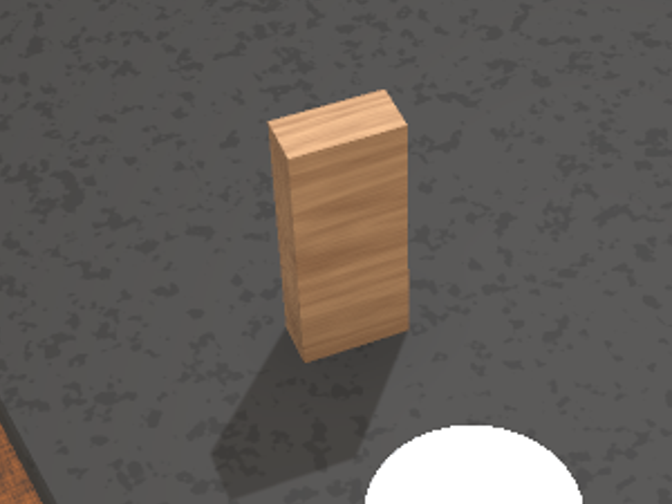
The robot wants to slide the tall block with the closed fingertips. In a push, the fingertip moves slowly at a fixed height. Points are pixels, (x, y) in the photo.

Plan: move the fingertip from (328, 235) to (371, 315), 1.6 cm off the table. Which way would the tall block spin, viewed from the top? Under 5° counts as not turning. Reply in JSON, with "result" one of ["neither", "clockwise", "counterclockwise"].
{"result": "clockwise"}
